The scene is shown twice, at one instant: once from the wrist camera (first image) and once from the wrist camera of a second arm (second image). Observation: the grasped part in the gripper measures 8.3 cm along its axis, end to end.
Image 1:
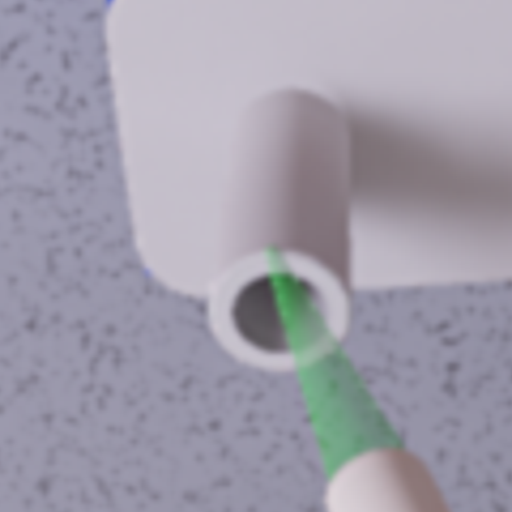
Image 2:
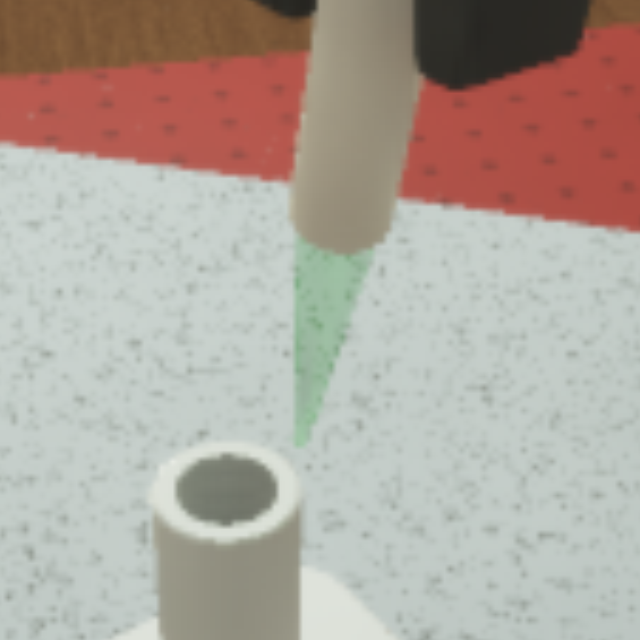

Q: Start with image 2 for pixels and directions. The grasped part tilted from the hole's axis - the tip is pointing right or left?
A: Left
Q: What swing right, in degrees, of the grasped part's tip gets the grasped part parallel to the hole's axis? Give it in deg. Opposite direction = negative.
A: 5
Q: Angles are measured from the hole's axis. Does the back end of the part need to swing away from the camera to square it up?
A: Yes
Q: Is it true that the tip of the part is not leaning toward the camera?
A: Yes
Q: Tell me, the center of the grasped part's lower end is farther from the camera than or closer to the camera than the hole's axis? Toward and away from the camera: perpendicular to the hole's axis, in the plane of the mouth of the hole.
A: Farther
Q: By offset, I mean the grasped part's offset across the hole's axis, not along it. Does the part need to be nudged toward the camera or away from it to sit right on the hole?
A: Toward it
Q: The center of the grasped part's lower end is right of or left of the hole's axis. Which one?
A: Right
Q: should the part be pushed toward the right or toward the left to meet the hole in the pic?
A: toward the left
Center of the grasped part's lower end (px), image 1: [272, 250]
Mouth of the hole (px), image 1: [280, 314]
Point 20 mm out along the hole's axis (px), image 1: [274, 427]
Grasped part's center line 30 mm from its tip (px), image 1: [354, 434]
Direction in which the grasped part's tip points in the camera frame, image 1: [-0.40, -0.55, 0.73]
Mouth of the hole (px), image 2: [226, 489]
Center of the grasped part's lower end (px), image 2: [300, 441]
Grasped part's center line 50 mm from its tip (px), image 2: [357, 116]
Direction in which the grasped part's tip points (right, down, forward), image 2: [-0.09, 0.61, 0.79]
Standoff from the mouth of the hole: 2.0 mm
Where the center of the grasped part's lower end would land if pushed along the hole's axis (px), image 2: [300, 454]
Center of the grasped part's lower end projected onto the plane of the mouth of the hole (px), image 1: [272, 241]
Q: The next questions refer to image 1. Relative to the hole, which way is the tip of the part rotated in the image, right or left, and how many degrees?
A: Left, 16 degrees
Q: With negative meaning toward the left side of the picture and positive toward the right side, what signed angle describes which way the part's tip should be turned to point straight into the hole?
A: +16°
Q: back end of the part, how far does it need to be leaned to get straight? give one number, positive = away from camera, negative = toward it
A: -2°
